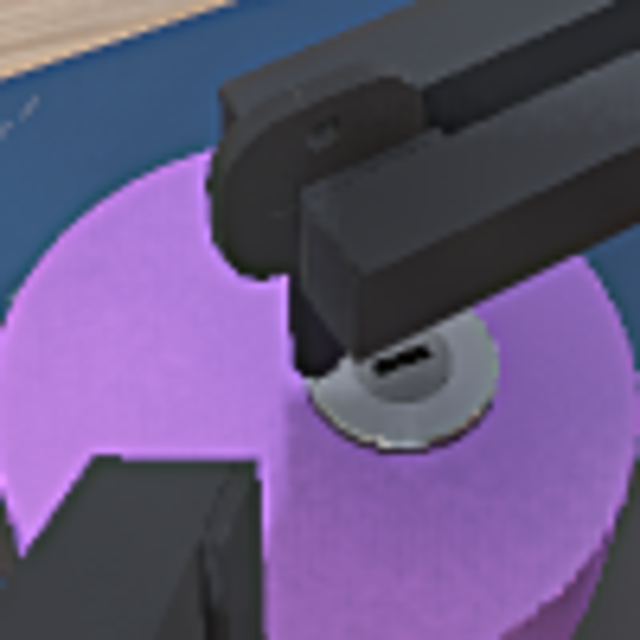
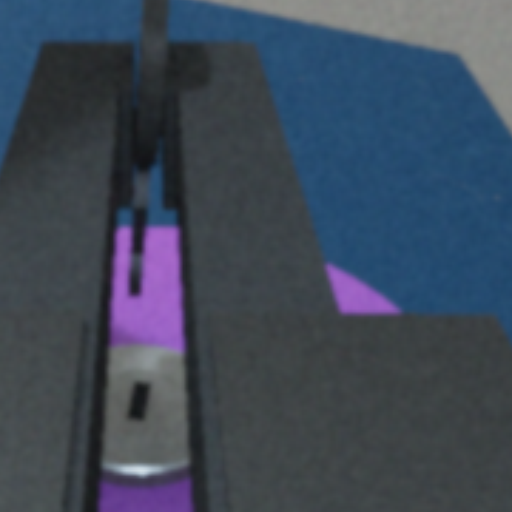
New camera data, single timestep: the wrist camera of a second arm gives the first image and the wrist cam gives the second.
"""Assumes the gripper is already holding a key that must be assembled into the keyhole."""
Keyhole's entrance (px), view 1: (401, 360)
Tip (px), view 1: (321, 371)
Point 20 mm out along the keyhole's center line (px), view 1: (409, 268)
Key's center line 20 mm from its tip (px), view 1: (319, 268)
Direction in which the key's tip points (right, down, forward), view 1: [-0.06, 0.55, 0.83]
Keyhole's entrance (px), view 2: (139, 400)
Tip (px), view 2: (134, 292)
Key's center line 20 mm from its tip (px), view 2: (143, 170)
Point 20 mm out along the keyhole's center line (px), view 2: (141, 274)
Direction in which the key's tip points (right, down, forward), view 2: [-0.06, 0.95, 0.32]
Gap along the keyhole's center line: 8.7 mm
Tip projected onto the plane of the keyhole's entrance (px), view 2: (133, 342)
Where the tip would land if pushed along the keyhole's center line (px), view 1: (321, 408)
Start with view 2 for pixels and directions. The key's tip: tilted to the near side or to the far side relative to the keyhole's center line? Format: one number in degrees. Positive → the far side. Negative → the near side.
0
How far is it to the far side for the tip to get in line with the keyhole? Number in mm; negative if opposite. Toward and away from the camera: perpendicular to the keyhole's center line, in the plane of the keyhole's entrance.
-12.8
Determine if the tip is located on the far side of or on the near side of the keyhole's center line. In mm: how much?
Far side, 12.8 mm
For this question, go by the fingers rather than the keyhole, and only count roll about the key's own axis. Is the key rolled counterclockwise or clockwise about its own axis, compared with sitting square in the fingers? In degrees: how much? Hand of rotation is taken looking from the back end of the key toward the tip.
0 degrees
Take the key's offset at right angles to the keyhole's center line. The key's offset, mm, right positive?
-1.0 mm
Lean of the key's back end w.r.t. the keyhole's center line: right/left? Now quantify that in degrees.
Right, 3 degrees
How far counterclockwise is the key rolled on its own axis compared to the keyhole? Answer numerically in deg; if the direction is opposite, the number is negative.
7
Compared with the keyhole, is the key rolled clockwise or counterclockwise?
Counterclockwise
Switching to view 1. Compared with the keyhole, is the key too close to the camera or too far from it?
Too close
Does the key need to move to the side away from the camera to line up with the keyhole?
Yes
